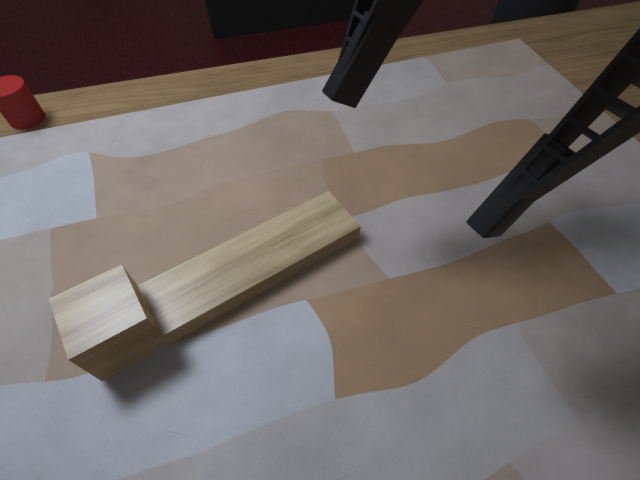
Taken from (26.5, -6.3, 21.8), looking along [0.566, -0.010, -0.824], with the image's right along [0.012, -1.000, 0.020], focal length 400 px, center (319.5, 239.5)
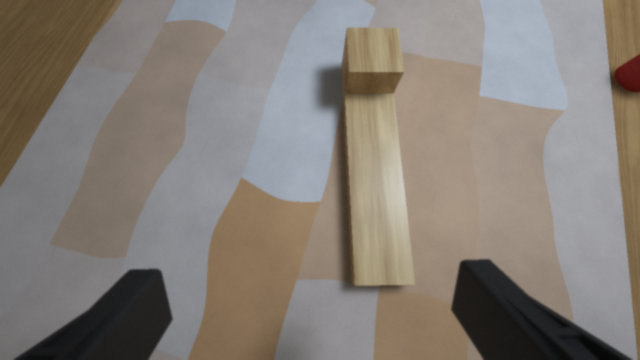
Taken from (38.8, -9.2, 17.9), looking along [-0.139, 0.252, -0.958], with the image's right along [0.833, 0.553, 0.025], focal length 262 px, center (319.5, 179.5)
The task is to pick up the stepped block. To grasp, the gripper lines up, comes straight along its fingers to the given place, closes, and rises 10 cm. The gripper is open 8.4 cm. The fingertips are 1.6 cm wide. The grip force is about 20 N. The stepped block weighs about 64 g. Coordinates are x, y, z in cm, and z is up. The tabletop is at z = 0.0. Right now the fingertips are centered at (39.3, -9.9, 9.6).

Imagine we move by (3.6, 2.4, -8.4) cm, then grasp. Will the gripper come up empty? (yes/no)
no

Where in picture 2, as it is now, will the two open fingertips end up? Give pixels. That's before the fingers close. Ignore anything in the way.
(315, 275) and (453, 271)

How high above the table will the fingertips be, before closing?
1.2 cm
